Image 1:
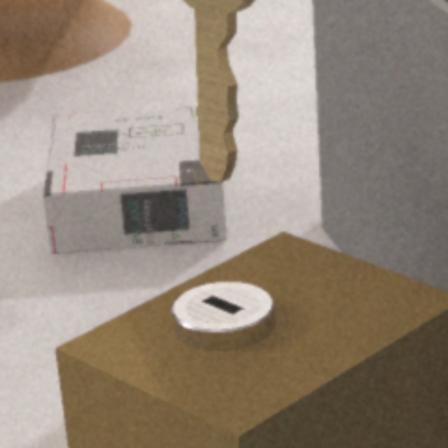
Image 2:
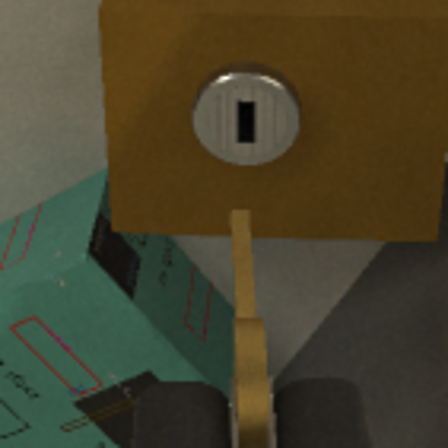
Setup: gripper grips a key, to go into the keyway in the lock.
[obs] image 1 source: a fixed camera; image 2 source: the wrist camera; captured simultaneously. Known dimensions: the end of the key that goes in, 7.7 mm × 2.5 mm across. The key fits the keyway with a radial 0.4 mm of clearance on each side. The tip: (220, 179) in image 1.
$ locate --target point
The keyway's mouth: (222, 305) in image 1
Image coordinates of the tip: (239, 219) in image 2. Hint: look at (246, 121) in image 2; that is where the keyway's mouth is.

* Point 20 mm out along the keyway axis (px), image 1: (215, 206)
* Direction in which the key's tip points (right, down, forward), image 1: [0.01, 0.92, 0.40]
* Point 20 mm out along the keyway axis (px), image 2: (239, 190)
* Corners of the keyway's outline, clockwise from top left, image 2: (236, 100), (255, 101), (255, 142), (236, 142)
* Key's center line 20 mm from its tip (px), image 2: (244, 301)
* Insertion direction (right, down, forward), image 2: [0.09, -0.38, 0.92]
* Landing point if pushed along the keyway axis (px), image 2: (247, 129)
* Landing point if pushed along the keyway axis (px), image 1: (229, 307)
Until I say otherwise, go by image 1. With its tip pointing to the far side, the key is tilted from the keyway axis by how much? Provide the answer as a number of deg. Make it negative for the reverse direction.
-4.8
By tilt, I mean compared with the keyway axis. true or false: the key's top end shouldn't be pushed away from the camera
true
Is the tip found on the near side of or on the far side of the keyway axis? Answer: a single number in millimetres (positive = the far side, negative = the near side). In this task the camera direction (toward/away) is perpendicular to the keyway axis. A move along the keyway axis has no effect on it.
-1
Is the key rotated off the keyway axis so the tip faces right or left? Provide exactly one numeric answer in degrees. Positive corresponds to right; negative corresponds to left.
-2.4
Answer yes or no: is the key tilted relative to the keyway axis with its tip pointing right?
No
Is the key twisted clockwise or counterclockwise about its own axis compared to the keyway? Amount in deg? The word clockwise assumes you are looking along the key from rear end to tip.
Counterclockwise, 0.1 deg
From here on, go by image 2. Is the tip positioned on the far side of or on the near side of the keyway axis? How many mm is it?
Far side, 2 mm
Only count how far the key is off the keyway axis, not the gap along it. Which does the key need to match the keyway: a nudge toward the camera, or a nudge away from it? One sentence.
It needs a nudge toward the camera.
